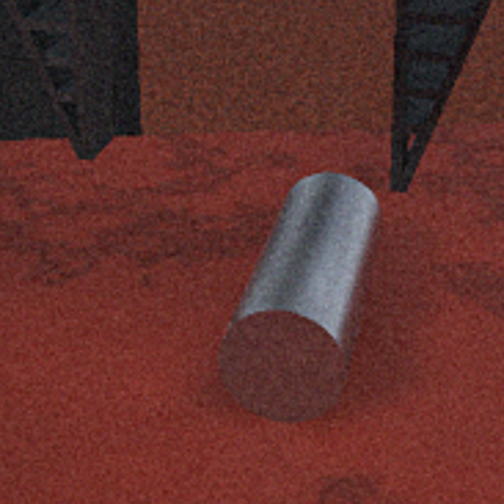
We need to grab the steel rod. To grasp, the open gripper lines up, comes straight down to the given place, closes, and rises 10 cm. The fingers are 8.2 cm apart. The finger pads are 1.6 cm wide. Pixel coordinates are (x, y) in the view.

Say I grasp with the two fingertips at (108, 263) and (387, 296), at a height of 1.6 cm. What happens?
It's held firmly, and lifts cleanly.
